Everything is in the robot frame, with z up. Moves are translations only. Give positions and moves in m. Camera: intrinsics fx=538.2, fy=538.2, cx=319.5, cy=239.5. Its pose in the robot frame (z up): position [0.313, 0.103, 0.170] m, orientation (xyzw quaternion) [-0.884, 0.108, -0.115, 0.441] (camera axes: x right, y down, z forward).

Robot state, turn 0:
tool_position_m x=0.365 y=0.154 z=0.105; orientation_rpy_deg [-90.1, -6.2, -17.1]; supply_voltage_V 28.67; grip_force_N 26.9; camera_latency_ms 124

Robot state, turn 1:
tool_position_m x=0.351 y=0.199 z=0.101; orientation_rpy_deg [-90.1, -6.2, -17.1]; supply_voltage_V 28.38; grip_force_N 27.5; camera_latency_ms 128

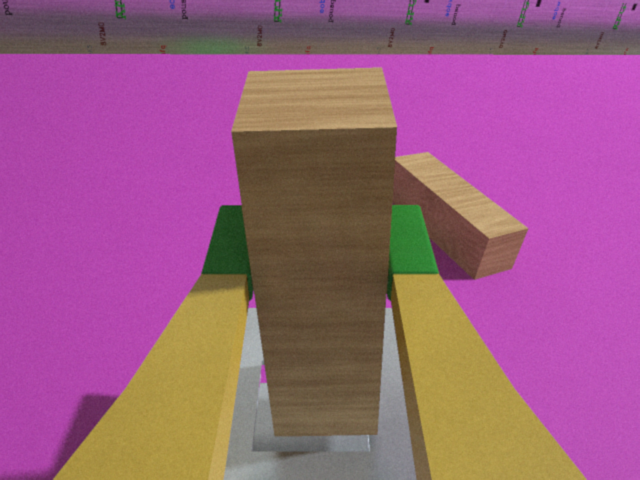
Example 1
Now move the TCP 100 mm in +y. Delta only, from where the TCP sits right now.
x=0.000 y=0.100 z=0.000
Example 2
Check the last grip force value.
27.5 N
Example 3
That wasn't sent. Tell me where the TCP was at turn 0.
x=0.365 y=0.154 z=0.105
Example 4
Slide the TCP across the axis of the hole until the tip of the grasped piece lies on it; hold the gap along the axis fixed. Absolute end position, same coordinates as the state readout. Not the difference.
x=0.347 y=0.199 z=0.101
